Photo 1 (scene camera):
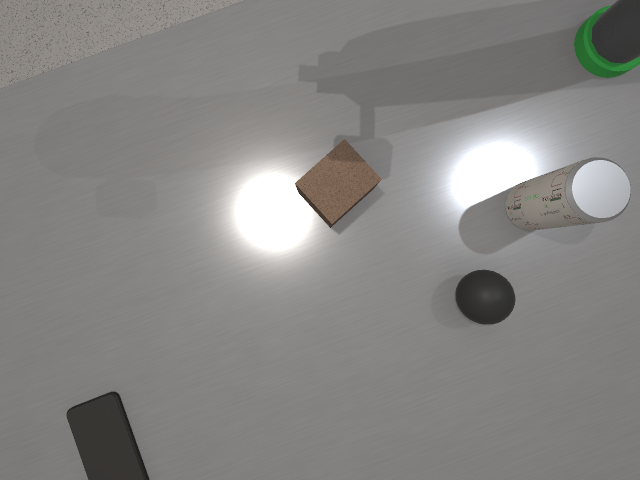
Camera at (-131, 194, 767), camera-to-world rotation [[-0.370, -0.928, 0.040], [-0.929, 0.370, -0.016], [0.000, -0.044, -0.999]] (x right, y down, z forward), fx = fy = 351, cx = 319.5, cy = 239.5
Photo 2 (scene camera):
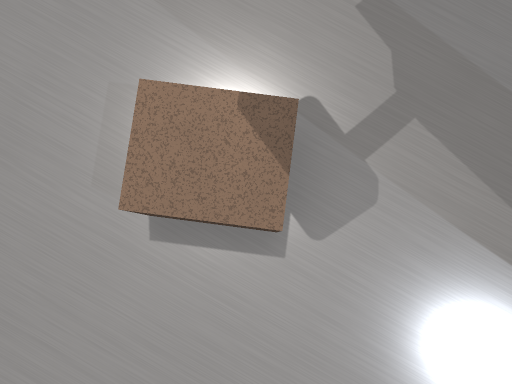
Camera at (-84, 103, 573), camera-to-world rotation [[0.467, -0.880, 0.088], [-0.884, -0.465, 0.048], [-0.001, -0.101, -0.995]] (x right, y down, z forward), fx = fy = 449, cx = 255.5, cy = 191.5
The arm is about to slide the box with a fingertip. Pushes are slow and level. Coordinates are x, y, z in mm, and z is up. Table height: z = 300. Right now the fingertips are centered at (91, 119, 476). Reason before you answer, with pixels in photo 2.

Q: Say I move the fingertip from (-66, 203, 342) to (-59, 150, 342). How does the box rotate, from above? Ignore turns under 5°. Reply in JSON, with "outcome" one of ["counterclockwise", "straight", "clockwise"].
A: Center of mass: (215, 163)
Path: (104, 118) to (199, 153)
Looking along the push, its line passes 1 mm left of the center of mass.
That leaves almost no lever to turn it.
Answer: {"outcome": "straight"}
